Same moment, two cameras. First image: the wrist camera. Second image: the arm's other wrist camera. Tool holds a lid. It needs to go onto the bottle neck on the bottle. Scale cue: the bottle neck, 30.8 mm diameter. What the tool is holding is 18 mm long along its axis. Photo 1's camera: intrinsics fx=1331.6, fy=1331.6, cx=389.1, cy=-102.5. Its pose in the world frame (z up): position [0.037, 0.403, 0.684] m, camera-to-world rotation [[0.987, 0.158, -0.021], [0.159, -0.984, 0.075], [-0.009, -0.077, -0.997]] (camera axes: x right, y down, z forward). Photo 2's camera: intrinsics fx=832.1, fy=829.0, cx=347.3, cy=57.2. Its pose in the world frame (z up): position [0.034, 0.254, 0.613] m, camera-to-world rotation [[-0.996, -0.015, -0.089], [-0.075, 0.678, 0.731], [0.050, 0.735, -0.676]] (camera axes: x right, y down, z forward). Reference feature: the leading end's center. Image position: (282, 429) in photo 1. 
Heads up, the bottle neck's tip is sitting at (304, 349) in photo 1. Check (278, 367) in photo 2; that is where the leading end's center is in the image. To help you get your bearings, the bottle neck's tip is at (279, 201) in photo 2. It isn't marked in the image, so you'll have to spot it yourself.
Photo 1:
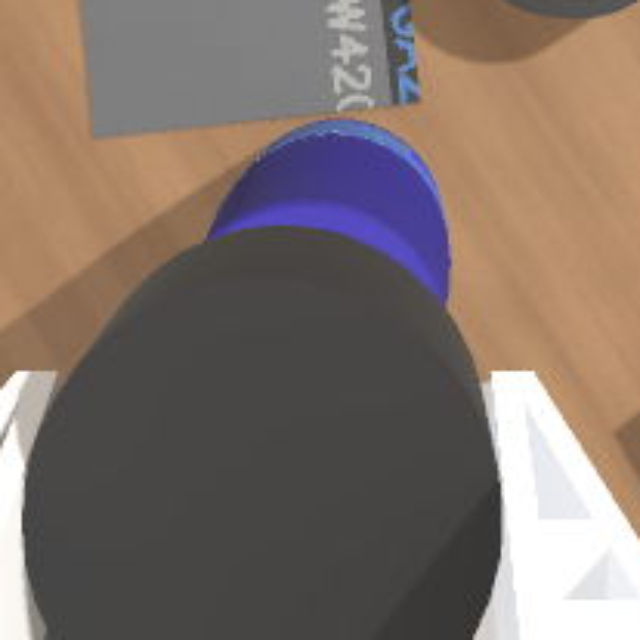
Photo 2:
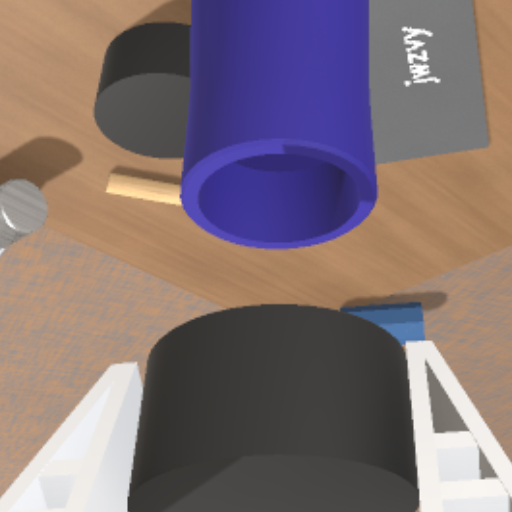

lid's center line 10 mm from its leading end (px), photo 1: (271, 476)
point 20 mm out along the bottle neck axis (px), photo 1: (288, 407)
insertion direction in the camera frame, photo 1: [0.01, 0.08, 1.00]
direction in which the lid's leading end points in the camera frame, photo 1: [0.00, 0.03, 1.00]
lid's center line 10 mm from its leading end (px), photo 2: (276, 443)
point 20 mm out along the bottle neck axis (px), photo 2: (278, 322)
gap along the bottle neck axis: 26.3 mm
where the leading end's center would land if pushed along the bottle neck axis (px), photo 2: (279, 201)
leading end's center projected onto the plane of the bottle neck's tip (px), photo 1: (304, 348)
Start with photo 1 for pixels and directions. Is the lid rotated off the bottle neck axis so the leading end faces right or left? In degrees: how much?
1 deg left
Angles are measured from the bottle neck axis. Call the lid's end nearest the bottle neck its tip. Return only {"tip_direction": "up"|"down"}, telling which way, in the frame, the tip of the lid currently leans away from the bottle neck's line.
{"tip_direction": "up"}
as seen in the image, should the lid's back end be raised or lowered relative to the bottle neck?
it should be raised.
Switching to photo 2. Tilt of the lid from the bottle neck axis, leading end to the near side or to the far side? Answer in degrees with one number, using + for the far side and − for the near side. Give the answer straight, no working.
3
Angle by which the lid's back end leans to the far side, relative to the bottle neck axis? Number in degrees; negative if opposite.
-3
